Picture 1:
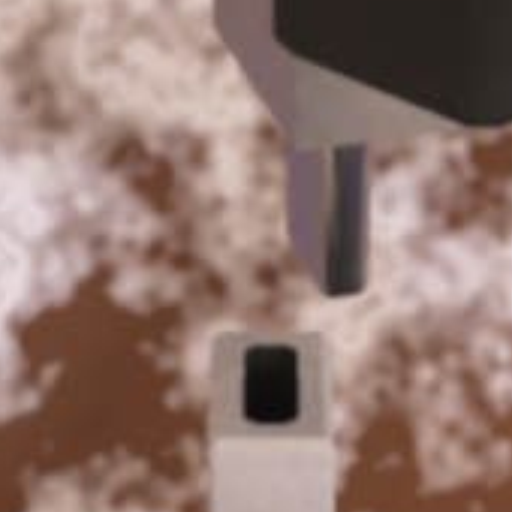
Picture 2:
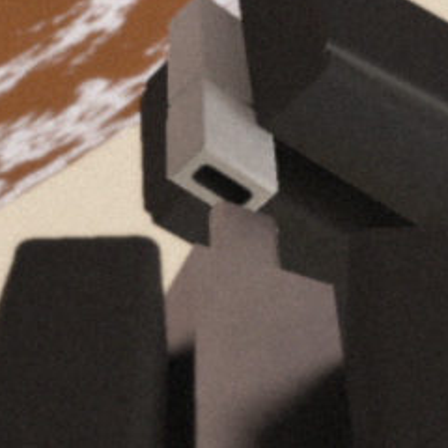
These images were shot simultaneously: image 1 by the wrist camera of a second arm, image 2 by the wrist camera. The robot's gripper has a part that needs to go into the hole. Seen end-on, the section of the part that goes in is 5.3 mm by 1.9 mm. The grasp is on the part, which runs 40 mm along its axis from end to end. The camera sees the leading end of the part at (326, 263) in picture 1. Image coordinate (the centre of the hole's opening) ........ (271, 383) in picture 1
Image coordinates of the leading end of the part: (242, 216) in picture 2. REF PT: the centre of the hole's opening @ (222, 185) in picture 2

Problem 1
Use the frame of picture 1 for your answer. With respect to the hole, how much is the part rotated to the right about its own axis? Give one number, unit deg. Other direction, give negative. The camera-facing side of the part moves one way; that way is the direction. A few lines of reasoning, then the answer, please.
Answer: Across its leading end, its midline runs from (302, 266) to (350, 259)
Matched to the hole, that would run from (301, 263) to (351, 263)
So it's rolled about 16° to the right
So: 16
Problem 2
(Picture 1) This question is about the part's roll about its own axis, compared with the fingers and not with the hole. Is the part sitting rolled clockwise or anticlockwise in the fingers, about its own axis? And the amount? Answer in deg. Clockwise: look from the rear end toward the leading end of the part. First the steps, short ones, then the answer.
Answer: Across its leading end, its midline runs from (302, 266) to (350, 259)
Square in the fingers, that would run from (308, 271) to (344, 254)
So it's rolled about 26° clockwise
So: Clockwise, 26 degrees
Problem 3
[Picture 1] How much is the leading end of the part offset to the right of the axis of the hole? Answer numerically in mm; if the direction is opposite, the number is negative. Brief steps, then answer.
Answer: Leading end at (326, 263), hole at (271, 383)
Gap along the axis ≈ 5.5 mm
Pushed straight in, it lands at (325, 383)
Its miss has a component of 54.3 px to the right
Scale that way ≈ 25.24 px/mm
Offset = 54.3 / 25.24 = 2.2 mm
So: 2.2
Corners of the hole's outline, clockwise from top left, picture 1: (243, 344), (298, 344), (299, 424), (242, 424)
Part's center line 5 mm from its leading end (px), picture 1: (328, 147)
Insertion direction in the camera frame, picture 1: [0.00, 0.91, 0.42]
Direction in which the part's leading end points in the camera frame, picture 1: [0.00, 0.91, 0.42]
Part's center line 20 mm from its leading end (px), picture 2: (255, 428)
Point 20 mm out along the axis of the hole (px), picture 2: (230, 379)
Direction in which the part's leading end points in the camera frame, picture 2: [-0.05, -0.51, 0.86]
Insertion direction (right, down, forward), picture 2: [-0.05, -0.51, 0.86]
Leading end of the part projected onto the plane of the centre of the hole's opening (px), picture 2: (239, 170)
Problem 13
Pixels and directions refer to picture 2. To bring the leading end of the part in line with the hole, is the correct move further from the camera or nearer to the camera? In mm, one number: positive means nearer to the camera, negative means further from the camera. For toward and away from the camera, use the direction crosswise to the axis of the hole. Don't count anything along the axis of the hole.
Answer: -1.6
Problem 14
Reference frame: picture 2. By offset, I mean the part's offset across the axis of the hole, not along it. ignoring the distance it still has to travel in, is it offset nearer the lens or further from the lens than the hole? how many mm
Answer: nearer the lens, 1.6 mm
